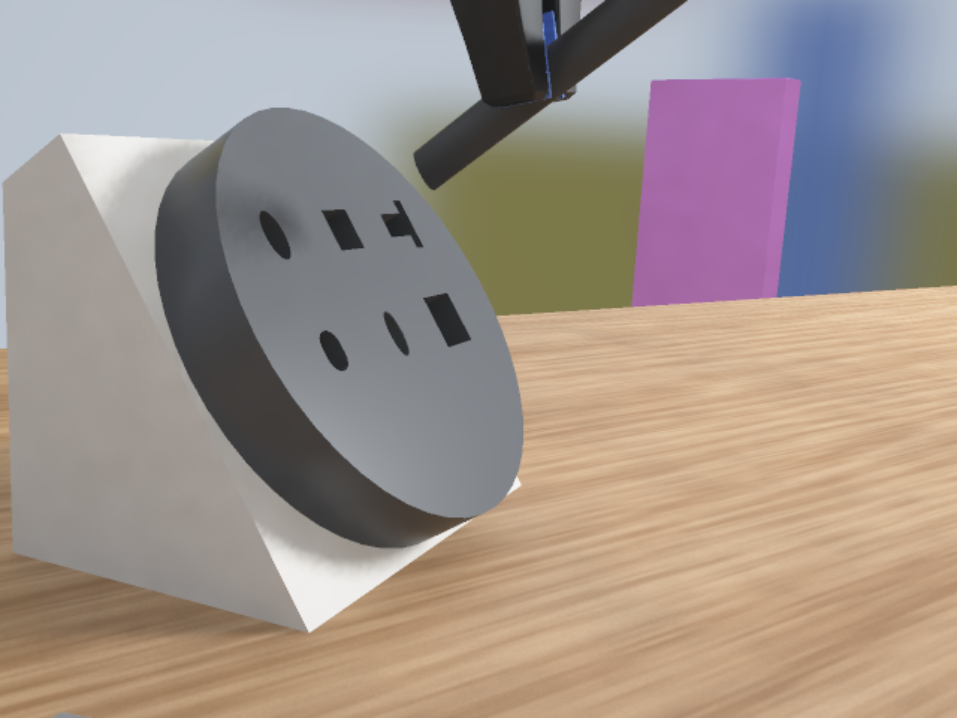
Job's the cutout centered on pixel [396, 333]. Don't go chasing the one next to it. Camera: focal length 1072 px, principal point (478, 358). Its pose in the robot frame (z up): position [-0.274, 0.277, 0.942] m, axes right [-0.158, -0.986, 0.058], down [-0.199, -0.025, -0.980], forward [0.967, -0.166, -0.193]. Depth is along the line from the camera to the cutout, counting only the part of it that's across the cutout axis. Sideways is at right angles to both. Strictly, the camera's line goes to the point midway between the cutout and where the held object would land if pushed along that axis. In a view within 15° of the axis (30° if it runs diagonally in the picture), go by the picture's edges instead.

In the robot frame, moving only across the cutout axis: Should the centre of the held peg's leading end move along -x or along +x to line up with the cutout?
-x

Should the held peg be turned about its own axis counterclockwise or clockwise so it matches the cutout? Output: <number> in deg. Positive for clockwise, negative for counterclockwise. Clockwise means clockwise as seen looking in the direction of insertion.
-3

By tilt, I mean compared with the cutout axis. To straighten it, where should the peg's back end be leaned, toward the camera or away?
It should be leaned away from the camera.

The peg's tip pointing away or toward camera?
away

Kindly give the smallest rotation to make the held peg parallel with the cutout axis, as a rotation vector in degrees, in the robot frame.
[4, 4, 9]

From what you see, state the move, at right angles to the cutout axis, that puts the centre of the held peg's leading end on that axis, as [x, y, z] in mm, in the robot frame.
[-10.8, -14.1, -26.5]
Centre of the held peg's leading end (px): (423, 172)
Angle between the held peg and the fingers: 67°
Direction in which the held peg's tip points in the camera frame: [-0.70, 0.41, 0.58]
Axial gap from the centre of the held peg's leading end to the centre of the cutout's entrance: 27.1 mm
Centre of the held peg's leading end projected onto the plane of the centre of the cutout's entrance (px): (343, 225)
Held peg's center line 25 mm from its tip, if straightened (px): (502, 118)
